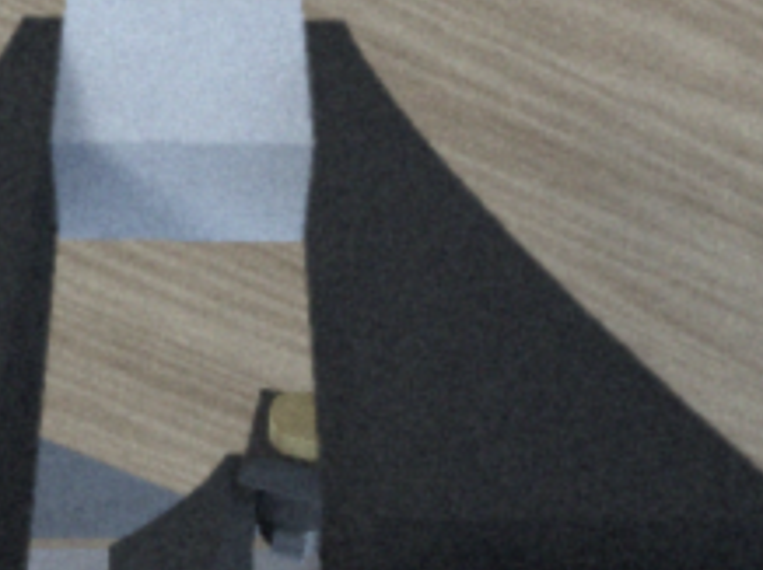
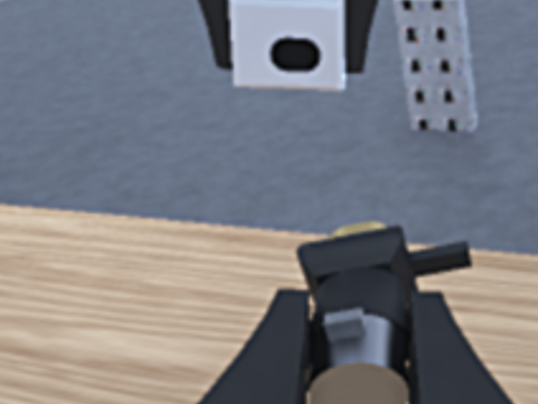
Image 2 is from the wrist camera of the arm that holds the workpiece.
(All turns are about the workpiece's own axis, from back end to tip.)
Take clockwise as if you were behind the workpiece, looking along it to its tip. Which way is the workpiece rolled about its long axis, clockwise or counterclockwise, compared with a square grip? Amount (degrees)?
counterclockwise, 14.4°
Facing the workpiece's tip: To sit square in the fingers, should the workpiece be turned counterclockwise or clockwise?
counterclockwise
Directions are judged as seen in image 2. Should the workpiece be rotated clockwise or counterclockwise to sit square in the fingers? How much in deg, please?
clockwise, 14.4°
